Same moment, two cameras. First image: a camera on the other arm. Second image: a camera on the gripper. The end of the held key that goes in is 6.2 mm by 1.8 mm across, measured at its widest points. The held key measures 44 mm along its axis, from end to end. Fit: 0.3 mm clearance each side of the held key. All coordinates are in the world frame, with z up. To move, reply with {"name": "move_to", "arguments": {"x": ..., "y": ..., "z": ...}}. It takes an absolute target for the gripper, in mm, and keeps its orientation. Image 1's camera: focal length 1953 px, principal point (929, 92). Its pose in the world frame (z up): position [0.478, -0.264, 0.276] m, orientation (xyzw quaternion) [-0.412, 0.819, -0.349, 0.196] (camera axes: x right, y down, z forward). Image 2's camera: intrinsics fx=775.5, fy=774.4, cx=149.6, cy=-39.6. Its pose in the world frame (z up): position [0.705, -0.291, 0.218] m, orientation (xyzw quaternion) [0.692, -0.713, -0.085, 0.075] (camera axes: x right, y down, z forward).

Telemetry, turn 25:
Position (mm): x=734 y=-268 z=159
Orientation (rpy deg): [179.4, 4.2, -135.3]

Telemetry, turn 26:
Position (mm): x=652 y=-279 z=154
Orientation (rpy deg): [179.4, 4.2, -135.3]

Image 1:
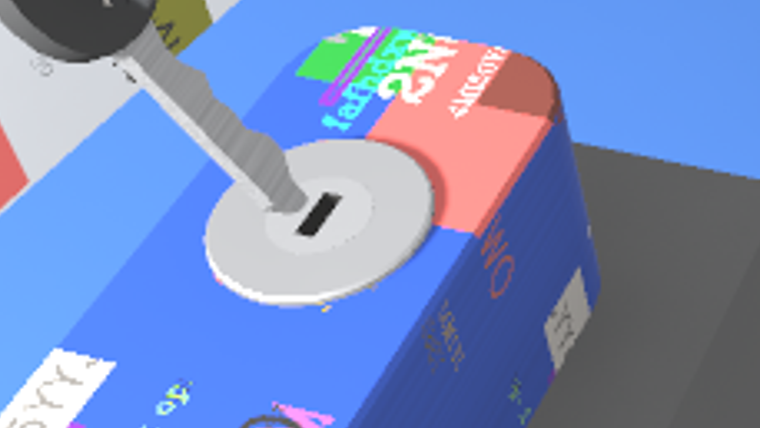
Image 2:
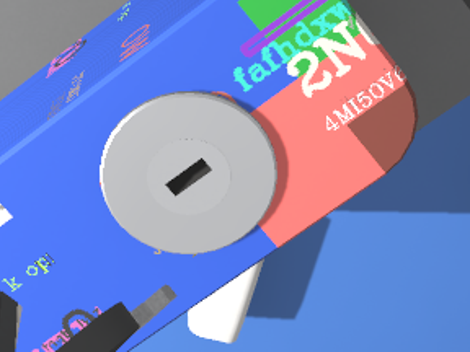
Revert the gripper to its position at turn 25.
{"name": "move_to", "arguments": {"x": 734, "y": -268, "z": 159}}
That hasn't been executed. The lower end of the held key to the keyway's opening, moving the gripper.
{"name": "move_to", "arguments": {"x": 663, "y": -282, "z": 142}}
